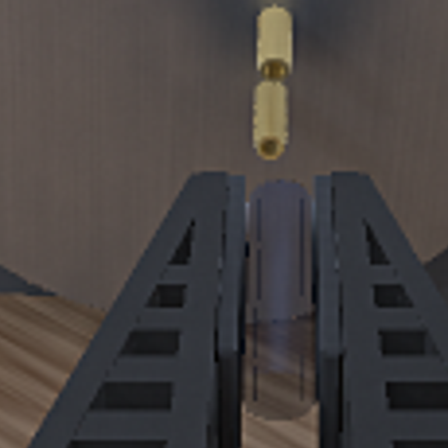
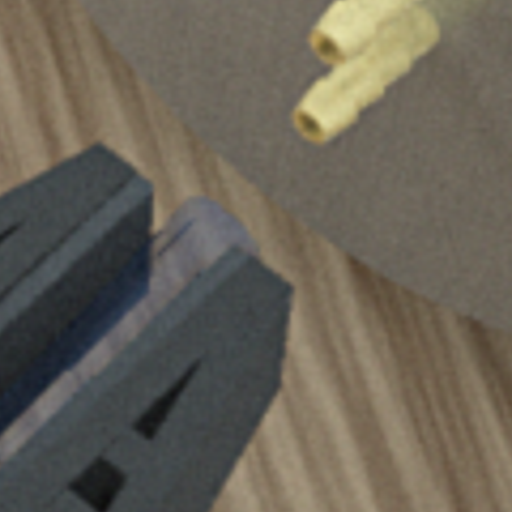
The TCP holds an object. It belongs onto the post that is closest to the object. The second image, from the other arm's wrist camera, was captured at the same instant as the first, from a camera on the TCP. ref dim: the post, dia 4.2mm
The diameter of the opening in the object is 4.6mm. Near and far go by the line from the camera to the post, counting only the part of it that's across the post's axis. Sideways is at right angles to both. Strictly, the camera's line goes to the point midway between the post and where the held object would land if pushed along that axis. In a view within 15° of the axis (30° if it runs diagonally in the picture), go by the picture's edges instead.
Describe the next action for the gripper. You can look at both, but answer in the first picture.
Swing the object's tail end 11° toward the viewer, pivoting on its leading end. Shift the object 1.3 mm to the left. Then slide it straight on.

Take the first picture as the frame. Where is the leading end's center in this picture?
(280, 202)

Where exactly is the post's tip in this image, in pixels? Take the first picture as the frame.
(270, 148)

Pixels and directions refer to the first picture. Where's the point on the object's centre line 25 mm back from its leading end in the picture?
(278, 395)

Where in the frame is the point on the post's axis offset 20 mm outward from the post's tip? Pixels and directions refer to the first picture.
(268, 248)

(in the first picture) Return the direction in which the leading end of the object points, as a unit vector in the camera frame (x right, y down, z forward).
[0.01, -0.55, 0.84]

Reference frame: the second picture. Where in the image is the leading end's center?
(227, 226)

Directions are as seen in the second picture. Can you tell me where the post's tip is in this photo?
(309, 126)

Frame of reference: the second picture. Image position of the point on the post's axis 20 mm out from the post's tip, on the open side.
(135, 290)

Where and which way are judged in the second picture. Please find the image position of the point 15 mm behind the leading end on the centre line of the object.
(93, 370)

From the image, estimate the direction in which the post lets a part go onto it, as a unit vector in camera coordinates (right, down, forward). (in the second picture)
[0.69, -0.62, 0.38]

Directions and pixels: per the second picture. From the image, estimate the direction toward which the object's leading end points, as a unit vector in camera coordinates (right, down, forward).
[0.68, -0.71, 0.21]

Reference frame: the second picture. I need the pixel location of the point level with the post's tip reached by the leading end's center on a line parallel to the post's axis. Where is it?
(321, 137)

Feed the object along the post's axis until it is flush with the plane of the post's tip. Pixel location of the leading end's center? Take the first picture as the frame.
(280, 149)
